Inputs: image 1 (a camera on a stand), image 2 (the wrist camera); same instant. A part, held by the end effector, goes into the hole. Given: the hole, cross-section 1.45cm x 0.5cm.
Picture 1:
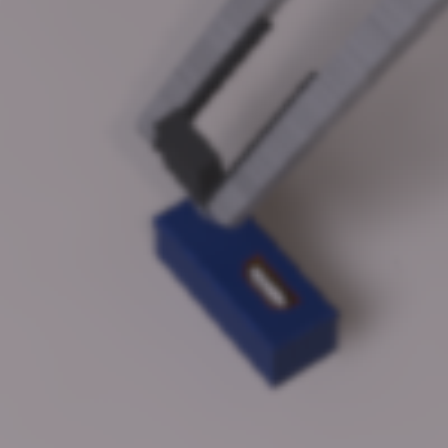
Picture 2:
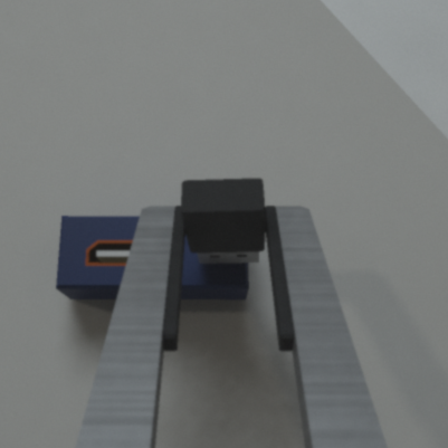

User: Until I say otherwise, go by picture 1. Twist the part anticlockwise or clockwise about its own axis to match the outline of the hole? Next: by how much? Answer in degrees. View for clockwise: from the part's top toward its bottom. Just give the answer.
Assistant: 0°
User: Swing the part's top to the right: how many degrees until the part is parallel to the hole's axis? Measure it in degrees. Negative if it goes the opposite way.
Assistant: 6
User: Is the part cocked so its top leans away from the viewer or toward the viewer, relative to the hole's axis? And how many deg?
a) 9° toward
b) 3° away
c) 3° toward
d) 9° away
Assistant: a
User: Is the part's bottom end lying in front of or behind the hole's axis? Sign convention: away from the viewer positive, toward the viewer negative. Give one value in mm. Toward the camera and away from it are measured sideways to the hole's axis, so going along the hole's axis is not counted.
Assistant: 22.3
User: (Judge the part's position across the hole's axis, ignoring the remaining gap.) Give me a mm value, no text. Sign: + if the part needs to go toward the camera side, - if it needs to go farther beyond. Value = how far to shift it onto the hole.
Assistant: 22.3
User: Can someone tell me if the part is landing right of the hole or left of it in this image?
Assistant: It's landing left of it.
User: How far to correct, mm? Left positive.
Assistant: -14.3 mm
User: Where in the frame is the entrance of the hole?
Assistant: [268, 284]
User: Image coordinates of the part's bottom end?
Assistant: [202, 200]
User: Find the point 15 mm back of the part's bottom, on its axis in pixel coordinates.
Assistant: [194, 168]
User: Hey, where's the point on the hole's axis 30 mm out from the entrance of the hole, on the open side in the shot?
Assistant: [267, 203]
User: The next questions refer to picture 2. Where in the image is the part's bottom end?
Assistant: [229, 254]
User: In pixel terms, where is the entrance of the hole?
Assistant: [119, 252]
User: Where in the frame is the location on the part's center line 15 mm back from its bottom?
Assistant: [225, 226]
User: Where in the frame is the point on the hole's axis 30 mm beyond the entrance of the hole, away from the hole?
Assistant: [95, 214]
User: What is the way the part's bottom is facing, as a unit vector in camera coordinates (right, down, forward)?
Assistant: [0.07, 0.45, 0.89]
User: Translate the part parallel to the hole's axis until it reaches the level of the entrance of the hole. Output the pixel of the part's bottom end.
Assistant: [229, 256]
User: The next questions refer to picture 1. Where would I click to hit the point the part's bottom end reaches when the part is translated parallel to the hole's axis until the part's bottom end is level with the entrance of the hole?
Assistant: [202, 205]
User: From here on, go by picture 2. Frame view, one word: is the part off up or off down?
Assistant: down
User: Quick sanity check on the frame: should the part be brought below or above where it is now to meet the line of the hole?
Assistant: Above
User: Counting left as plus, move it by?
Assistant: 26.5 mm
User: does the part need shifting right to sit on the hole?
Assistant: no
